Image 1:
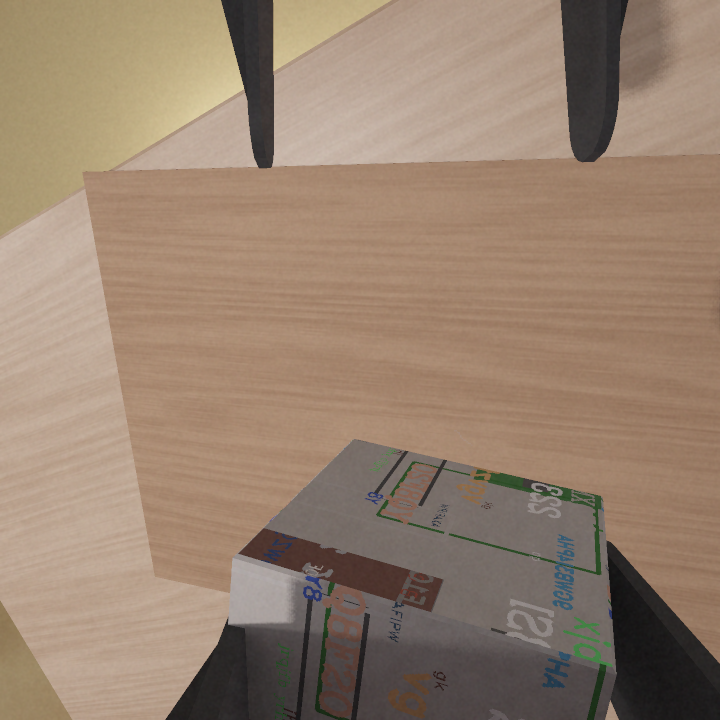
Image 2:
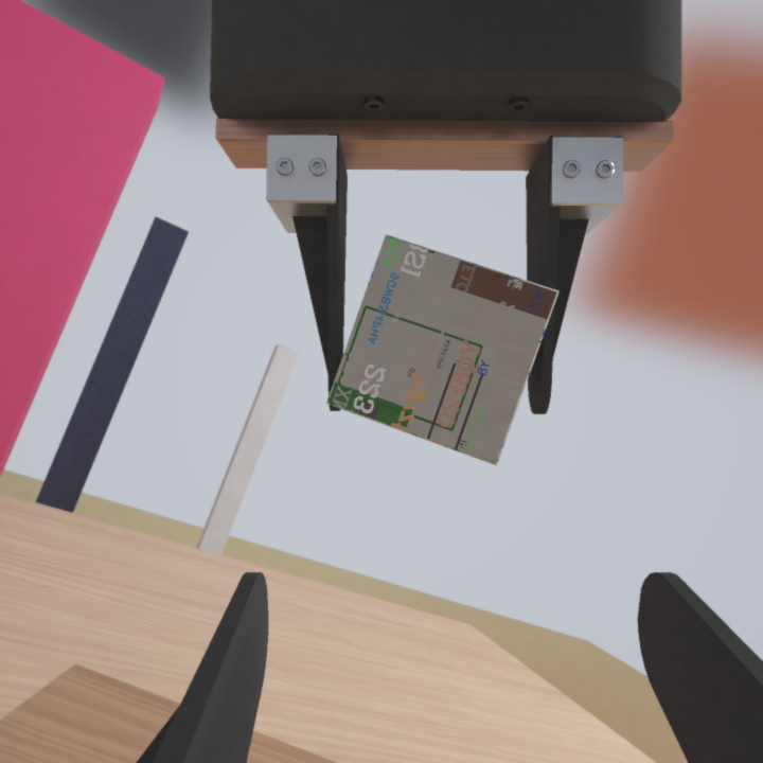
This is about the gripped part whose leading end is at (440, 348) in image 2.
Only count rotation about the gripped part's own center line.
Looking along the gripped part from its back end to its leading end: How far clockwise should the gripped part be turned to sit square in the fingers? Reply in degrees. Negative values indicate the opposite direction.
+19
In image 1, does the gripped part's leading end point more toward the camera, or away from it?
toward
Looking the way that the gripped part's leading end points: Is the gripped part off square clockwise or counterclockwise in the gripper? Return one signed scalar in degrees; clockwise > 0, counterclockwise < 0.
-19
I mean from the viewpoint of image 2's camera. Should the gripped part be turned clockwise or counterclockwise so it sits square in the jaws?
counterclockwise
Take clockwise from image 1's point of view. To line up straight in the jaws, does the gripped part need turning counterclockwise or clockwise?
counterclockwise
